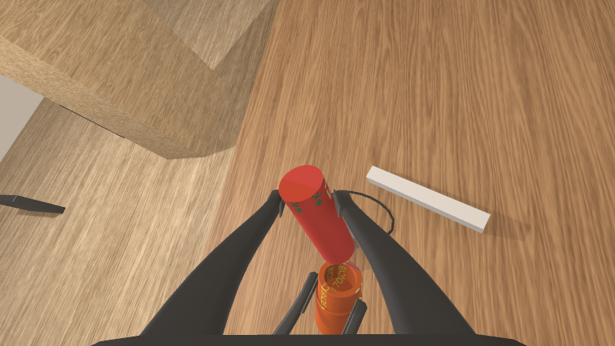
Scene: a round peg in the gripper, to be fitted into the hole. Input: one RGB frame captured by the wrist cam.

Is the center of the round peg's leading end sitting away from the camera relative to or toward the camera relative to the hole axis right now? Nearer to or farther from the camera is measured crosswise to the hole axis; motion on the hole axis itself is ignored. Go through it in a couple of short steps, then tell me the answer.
Tip at [337, 247], hole at [340, 276]
Gap along the axis ≈ 33.0 mm
Pushed straight in, it lands at [334, 280]
Its miss has a component of 4.6 px toward the camera
Scale that way ≈ 1.29 px/mm
Offset = 4.6 / 1.29 = 3.6 mm
Answer: toward
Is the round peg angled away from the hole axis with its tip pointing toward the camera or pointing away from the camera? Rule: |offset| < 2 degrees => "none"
away
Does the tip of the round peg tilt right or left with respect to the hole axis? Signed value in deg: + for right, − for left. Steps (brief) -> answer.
Tip at [337, 247]
50 mm back along its center line: [310, 200]
If it were straight, that would be at [342, 181]
The difference has a component of 29.4 px left
At about 1.97 px/mm, that's 29.4 / 1.97 = 14.9 mm
Its tail end leans asin(14.9 / 50) = 17° that way, so its tip points right
Answer: 17
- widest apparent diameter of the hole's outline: 33 px
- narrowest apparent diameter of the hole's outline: 28 px
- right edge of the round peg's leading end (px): [354, 247]
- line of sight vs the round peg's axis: 31 degrees
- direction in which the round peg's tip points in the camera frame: [0.32, 0.67, 0.67]
